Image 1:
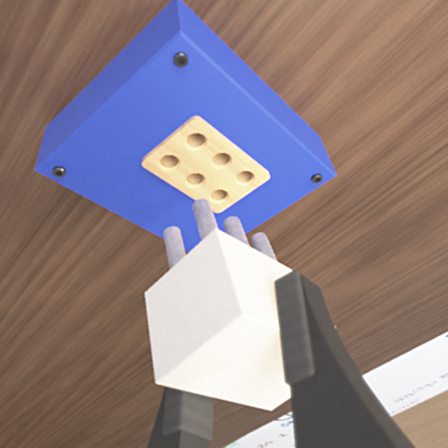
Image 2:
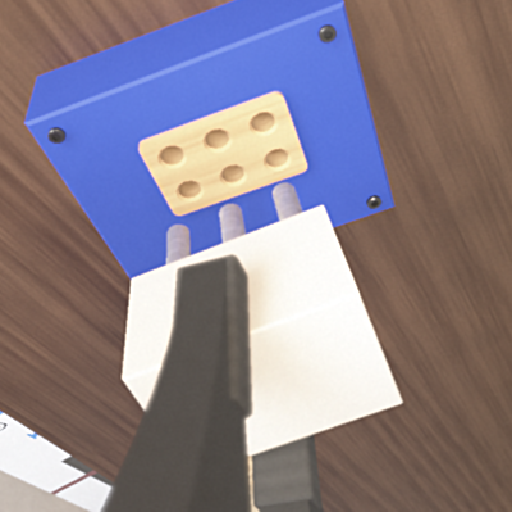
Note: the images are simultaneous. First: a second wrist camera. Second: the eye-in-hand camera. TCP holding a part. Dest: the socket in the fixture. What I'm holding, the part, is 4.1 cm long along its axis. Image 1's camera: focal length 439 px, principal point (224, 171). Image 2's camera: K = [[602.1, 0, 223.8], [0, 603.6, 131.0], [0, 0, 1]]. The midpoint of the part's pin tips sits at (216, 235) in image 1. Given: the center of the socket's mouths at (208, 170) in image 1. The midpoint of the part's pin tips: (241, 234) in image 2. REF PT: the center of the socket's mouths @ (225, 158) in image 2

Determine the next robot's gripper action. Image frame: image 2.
Tilt the part's back end 9 degrees away from the viewer, pivoting on its leading end. Twist it 2 degrees clockwise, as seen from its back end. Then push it straight in.
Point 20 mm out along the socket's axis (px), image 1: (214, 216)
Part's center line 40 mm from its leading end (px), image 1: (257, 366)
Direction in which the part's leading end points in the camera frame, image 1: [-0.24, -0.60, 0.77]
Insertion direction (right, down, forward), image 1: [-0.12, -0.69, 0.72]
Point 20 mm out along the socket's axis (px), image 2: (236, 212)
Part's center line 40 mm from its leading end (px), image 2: (267, 387)
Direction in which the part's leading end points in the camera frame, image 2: [-0.08, -0.44, 0.90]
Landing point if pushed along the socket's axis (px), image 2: (225, 159)
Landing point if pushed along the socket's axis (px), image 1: (207, 170)
